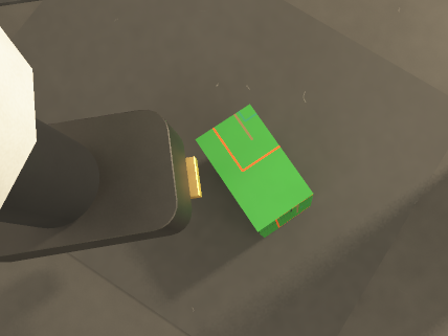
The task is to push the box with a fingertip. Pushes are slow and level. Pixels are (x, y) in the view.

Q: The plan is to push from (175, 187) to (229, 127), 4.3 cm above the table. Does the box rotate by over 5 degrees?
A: Yes.
